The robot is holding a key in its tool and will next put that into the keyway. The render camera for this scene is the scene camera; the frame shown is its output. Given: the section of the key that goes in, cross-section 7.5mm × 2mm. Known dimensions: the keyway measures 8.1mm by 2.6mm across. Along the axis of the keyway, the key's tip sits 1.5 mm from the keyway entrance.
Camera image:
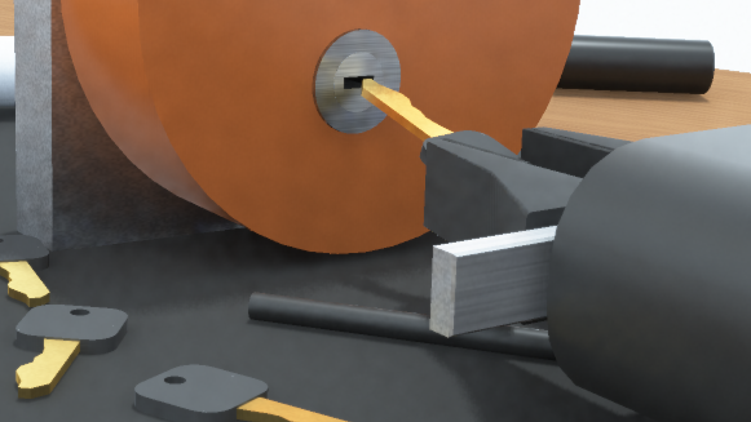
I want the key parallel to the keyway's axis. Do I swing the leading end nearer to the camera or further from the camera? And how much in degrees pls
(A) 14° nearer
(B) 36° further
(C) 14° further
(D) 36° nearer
C
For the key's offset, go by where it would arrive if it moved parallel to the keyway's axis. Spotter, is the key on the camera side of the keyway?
No
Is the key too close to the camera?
No.
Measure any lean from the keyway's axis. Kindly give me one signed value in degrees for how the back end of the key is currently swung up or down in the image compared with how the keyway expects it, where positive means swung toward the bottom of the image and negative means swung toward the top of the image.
+15°
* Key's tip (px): [365, 83]
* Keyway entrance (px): [358, 82]
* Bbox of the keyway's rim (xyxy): [343, 75, 373, 89]
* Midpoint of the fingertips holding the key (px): [481, 174]
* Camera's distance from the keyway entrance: 37.0 cm
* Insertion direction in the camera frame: [-0.56, -0.30, 0.77]
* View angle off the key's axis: 53°
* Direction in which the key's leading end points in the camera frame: [-0.64, -0.55, 0.53]
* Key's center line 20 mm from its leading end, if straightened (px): [420, 99]
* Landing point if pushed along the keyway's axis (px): [361, 81]
